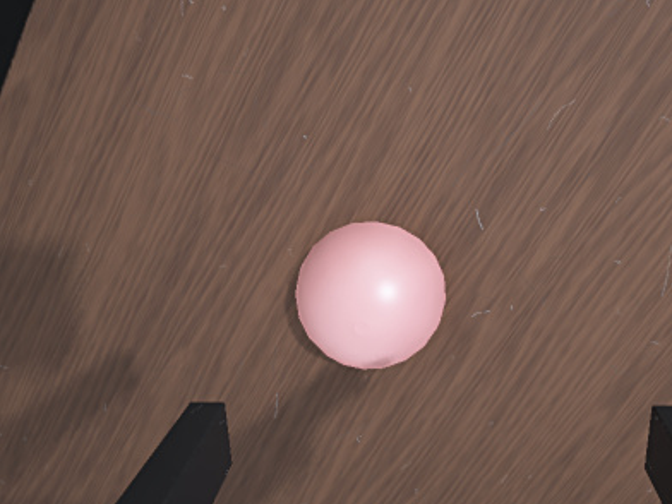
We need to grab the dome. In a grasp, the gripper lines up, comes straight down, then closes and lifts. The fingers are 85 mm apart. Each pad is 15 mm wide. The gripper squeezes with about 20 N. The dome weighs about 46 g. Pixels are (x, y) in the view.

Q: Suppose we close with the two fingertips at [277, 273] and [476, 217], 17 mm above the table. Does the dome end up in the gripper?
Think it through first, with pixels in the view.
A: Way in: clear.
The fingers overlap it by 11 mm from their tips.
They only catch its edge, so the first finger pushes it aside.
Answer: No.
